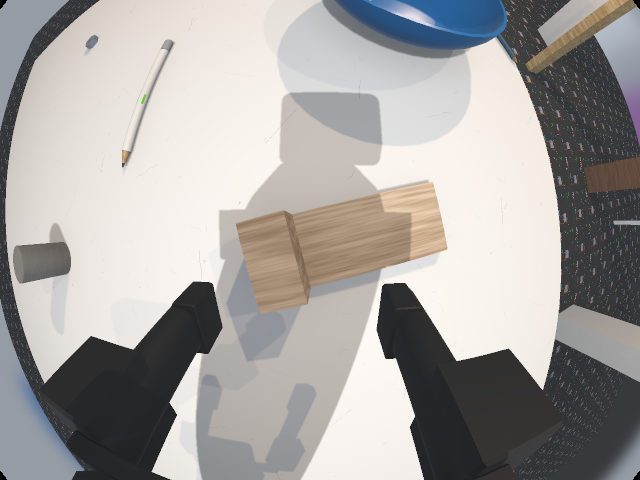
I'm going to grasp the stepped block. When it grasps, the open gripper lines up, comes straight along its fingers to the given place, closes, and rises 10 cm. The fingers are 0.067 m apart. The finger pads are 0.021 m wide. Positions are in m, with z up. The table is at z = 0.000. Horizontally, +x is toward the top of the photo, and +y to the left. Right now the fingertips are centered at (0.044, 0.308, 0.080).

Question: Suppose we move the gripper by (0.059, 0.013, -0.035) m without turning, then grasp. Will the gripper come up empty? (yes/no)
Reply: yes

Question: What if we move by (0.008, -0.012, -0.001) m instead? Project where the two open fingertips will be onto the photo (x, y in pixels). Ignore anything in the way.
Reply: (243, 289) and (405, 288)

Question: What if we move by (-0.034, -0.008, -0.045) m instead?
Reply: (264, 336) and (372, 336)

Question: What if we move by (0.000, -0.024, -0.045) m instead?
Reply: (287, 284) and (400, 283)
